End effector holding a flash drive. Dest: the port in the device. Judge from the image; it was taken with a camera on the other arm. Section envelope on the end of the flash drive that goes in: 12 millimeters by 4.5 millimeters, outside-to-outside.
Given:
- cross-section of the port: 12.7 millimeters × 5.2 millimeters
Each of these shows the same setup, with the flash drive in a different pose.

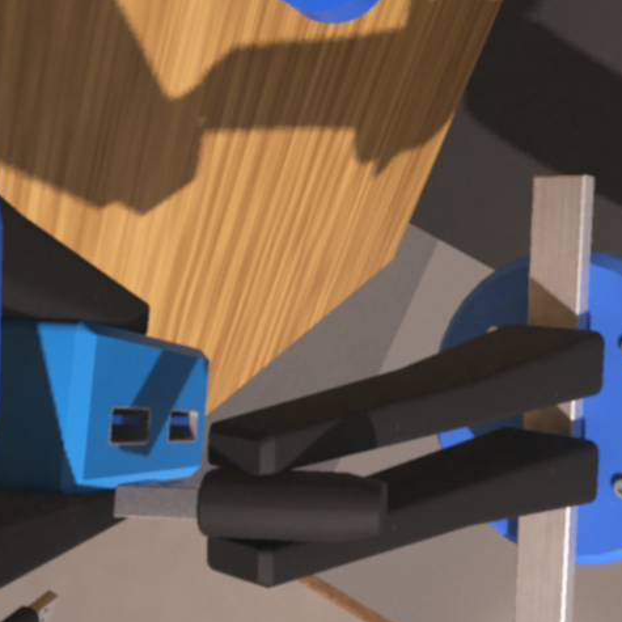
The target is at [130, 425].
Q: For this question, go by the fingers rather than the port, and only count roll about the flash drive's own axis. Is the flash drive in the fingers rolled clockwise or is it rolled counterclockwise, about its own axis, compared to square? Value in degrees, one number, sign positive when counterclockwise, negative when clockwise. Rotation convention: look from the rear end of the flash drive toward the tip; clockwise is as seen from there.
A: -11
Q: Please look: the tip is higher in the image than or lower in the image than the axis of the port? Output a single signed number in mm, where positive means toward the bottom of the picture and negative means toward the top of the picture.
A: 10.6
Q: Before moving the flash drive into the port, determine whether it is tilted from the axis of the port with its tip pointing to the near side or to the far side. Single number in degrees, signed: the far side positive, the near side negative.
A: -3
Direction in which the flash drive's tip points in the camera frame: [-1.00, -0.04, 0.02]
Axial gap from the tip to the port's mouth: 3.8 mm

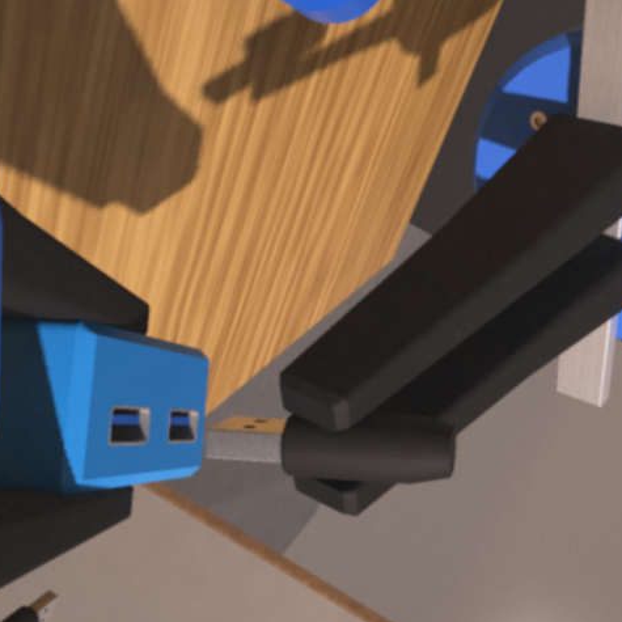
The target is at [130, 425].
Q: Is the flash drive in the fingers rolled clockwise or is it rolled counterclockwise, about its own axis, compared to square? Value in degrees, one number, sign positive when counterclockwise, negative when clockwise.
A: -30
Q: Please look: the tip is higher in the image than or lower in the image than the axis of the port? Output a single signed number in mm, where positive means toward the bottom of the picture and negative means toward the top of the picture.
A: 0.8
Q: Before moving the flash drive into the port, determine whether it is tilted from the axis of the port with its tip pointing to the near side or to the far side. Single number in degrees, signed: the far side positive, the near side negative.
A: 1
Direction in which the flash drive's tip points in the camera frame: [-0.99, -0.05, 0.09]
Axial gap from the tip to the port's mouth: 13.1 mm

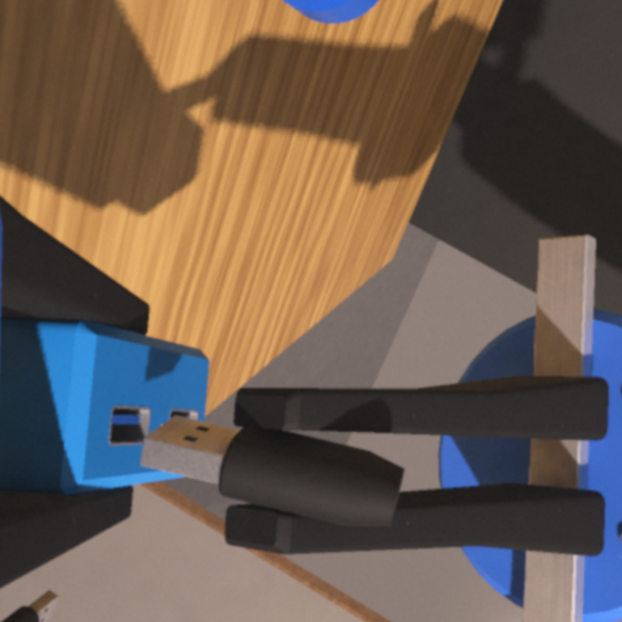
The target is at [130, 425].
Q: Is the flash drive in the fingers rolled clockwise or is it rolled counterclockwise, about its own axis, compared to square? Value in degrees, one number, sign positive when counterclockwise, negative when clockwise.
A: 16
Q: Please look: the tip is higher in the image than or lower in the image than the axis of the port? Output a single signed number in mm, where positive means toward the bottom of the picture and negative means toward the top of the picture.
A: 1.8
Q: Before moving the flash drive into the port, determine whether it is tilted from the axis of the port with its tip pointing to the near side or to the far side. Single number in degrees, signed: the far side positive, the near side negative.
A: -5
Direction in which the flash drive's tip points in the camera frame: [-0.97, -0.23, 0.01]
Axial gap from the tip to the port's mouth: 6.1 mm

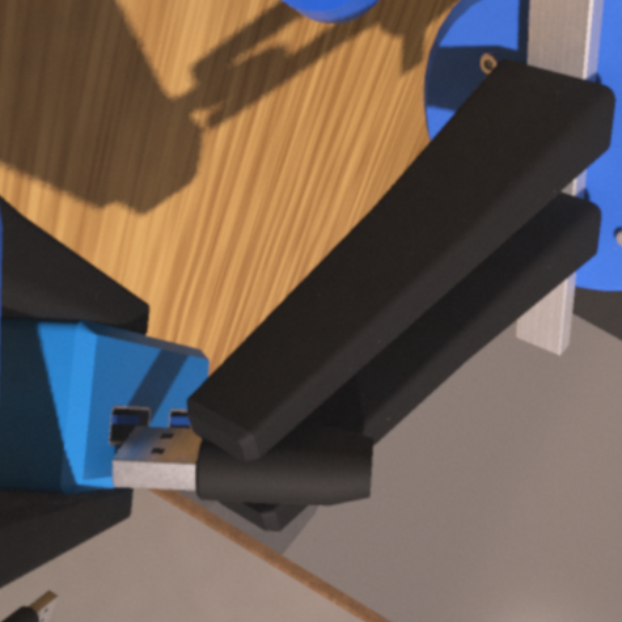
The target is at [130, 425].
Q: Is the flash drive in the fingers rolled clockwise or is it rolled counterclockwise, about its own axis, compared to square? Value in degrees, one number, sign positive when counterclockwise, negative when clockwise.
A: -26
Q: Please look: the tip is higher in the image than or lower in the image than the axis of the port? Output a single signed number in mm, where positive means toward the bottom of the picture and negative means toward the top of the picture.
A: 4.5
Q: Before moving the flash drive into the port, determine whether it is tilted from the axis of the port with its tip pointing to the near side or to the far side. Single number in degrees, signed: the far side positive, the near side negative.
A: -10
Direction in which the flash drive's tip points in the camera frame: [-0.99, -0.07, -0.09]
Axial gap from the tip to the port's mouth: 1.2 mm

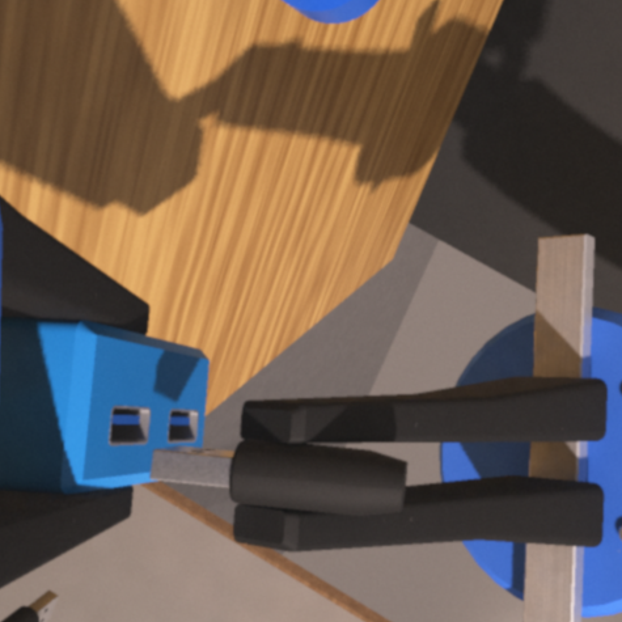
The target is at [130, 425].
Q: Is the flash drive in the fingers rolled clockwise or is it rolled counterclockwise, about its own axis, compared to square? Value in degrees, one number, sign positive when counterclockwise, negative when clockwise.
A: 0
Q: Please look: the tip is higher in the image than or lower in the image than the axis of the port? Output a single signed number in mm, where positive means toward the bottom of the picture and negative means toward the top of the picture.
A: 5.2
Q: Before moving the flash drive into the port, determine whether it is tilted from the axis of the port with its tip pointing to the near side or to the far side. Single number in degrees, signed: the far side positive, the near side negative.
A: -5
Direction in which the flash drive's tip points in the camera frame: [-0.99, -0.10, 0.00]
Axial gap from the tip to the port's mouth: 6.0 mm
